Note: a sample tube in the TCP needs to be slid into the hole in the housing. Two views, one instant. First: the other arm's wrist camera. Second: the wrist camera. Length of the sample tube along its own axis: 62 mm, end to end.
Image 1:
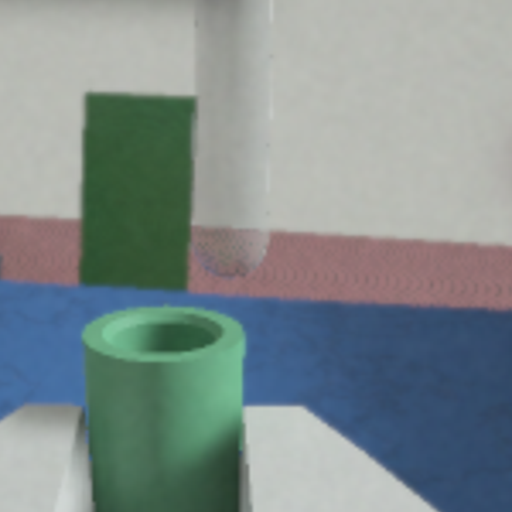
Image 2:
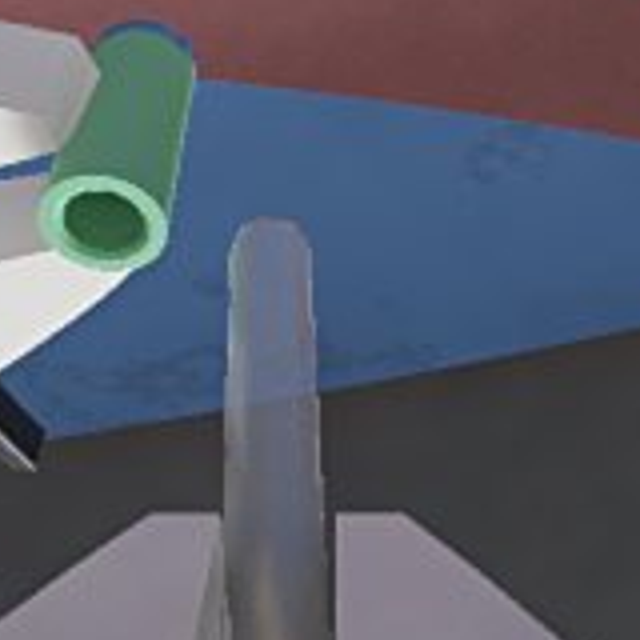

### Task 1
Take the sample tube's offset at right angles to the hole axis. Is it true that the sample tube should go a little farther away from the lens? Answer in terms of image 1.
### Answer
No
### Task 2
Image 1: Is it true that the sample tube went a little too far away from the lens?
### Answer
Yes
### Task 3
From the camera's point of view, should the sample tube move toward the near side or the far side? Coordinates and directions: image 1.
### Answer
Toward the near side.
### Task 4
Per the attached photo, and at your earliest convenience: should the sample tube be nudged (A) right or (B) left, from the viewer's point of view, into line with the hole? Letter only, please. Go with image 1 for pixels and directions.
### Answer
B
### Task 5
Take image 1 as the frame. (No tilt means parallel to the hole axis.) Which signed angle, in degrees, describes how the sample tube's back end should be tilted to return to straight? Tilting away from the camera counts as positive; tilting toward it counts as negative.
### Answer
-2°
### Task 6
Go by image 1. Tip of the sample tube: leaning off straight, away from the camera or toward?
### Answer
Toward
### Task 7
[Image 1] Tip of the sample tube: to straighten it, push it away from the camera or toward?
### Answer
Away
